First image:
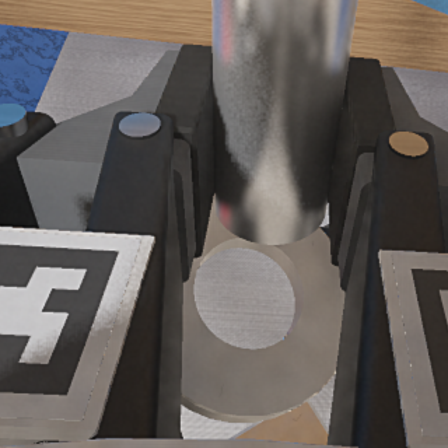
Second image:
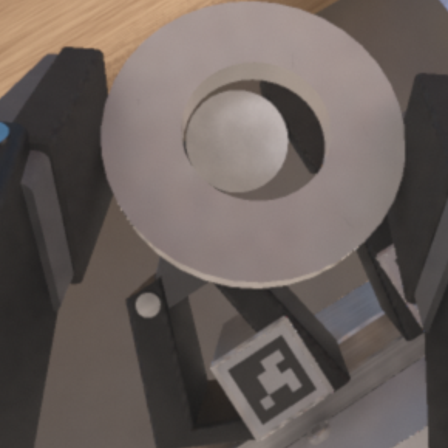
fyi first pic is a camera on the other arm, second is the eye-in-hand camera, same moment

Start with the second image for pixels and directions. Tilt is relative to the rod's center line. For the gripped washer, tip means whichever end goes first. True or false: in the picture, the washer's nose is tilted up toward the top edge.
False
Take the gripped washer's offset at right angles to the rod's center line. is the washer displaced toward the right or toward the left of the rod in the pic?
toward the right
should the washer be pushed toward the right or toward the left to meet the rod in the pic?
toward the left
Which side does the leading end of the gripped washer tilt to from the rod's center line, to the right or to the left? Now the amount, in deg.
Left, 4°
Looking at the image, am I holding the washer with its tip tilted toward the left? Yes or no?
Yes
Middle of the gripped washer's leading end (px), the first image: (250, 289)
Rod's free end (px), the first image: (271, 203)
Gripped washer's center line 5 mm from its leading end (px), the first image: (243, 298)
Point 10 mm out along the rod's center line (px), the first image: (268, 244)
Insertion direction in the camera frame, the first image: [0.08, -0.82, -0.56]
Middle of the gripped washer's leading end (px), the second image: (254, 142)
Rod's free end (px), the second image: (237, 141)
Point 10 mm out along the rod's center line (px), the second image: (235, 141)
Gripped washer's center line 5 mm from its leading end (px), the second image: (257, 129)
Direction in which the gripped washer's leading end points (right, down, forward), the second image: [-0.10, 0.36, 0.93]
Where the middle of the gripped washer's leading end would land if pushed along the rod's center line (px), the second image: (255, 142)
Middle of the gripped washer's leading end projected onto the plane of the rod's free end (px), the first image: (254, 210)
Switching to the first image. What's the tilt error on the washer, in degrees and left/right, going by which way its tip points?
15° right
